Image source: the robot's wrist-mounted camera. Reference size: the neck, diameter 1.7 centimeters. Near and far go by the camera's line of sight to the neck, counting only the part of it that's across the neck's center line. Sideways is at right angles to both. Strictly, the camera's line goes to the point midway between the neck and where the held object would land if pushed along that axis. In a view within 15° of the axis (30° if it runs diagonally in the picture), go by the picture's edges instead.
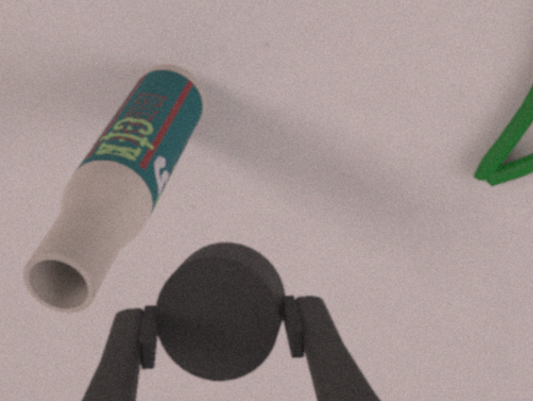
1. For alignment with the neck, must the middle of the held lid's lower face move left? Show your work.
Leading end at [228, 299], neck at [58, 284]
Gap along the axis ≈ 13.7 mm
Pushed straight on, it lands at [242, 254]
Its miss has a component of 153.6 px right
Scale that way ≈ 4.69 px/mm
Offset = 153.6 / 4.69 = 32.8 mm
=> Yes

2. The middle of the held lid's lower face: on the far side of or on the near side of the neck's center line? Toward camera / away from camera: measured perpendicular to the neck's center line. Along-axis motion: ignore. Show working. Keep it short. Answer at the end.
Leading end at [228, 299], neck at [58, 284]
Gap along the axis ≈ 13.7 mm
Pushed straight on, it lands at [242, 254]
Its miss has a component of 104.8 px to the near side
Scale that way ≈ 3.48 px/mm
Offset = 104.8 / 3.48 = 30.1 mm
=> Near side

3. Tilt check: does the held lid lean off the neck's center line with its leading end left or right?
Right

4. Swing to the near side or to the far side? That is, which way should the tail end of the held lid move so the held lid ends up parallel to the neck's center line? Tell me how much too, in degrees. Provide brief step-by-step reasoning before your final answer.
If it were straight, the held lid would be seen about 43° from end-on
It's seen about 18° from end-on
Its tail end leans 43 - 18 = 25° to the near side, so its leading end points to the far side
=> Far side, 25 degrees

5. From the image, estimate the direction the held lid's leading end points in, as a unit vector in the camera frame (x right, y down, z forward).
[0.14, -0.05, 0.99]

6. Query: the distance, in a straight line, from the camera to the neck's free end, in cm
19.5 cm
